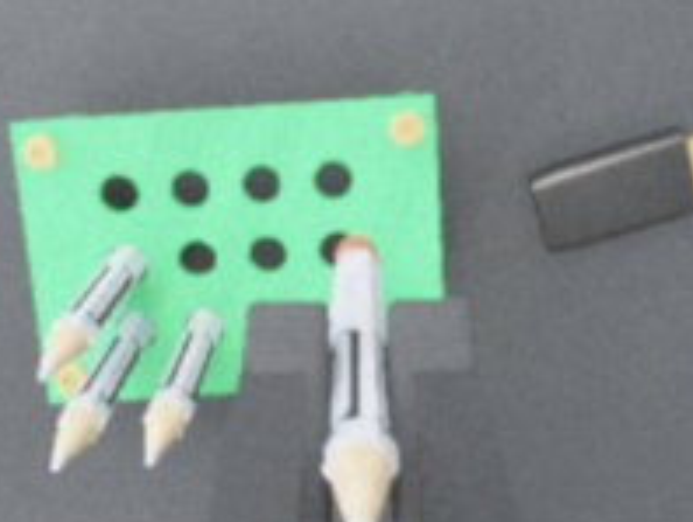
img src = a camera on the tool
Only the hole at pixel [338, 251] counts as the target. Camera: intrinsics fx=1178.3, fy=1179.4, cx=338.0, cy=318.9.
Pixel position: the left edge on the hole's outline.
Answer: x=318, y=251

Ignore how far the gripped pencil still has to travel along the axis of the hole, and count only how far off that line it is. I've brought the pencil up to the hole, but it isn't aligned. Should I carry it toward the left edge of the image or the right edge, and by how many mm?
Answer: The left edge, 3.7 mm

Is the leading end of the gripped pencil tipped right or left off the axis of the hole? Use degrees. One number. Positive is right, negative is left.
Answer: 0

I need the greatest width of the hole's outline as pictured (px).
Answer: 40

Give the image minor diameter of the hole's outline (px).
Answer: 39

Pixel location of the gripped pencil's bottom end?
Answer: x=357, y=253

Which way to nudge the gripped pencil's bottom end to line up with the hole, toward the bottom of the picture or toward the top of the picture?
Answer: Down

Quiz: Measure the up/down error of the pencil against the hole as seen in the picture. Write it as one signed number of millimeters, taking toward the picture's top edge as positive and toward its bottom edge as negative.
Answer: +6.1 mm

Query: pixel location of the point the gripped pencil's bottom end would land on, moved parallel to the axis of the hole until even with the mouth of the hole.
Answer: x=357, y=221

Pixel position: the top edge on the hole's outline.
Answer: x=338, y=231
